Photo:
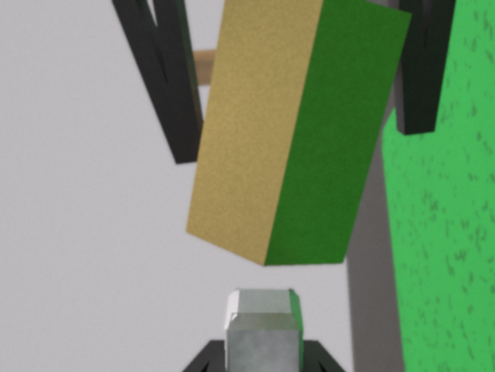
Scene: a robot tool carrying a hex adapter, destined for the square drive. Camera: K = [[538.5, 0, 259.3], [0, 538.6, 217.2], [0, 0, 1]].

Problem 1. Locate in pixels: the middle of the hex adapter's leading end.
(265, 233)
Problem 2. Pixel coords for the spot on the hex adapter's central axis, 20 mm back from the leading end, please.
(294, 101)
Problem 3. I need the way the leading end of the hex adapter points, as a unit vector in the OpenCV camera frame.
[-0.20, 0.93, 0.31]
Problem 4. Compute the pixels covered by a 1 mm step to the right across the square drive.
5.9
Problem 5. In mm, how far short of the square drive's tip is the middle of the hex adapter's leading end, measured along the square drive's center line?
14.2 mm
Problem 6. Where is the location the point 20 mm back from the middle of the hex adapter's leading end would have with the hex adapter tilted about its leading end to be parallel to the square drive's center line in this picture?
(265, 98)
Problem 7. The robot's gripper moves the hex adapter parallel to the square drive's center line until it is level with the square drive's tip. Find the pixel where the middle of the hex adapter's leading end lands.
(265, 317)
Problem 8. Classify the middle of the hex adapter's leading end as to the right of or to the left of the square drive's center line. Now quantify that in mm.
0.2 mm right
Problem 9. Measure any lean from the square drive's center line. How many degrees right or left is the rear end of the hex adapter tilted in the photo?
12° right.
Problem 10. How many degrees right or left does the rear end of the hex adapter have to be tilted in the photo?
12° left.
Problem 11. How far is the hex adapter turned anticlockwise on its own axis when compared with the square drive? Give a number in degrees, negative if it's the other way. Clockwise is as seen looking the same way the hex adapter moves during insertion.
-2
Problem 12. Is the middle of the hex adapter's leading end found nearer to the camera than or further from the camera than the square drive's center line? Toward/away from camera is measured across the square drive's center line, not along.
Nearer
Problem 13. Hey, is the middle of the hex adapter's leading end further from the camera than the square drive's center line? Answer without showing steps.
No
